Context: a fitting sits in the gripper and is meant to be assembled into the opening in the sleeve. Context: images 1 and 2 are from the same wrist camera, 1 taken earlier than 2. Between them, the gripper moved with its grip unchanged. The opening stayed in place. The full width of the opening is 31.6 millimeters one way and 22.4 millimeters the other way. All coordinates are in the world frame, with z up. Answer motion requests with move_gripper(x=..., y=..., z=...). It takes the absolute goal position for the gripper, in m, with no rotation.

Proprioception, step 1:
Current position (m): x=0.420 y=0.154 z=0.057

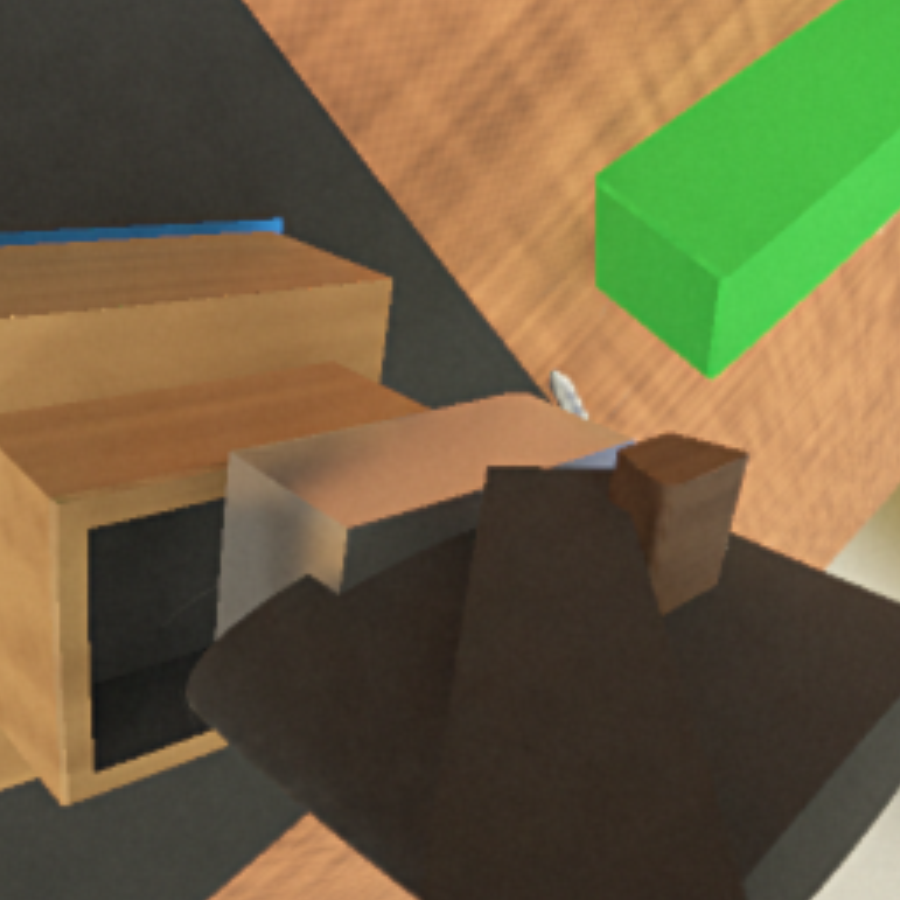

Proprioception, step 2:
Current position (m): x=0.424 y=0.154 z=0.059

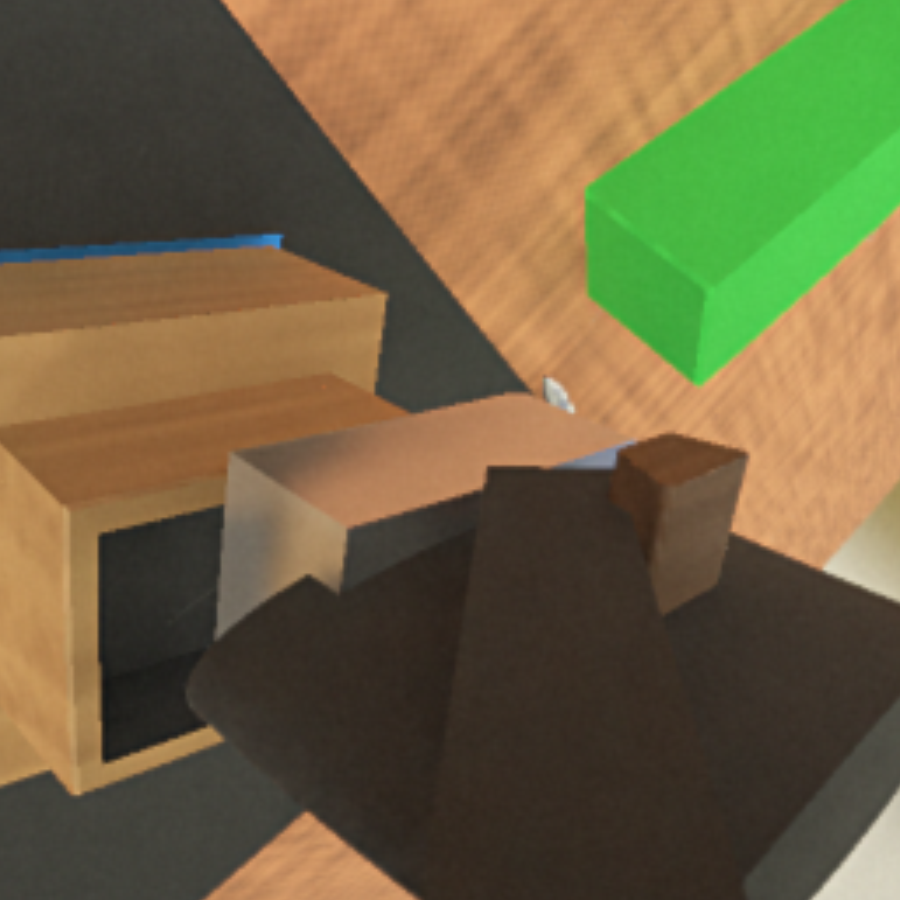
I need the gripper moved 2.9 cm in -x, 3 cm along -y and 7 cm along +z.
move_gripper(x=0.395, y=0.124, z=0.129)
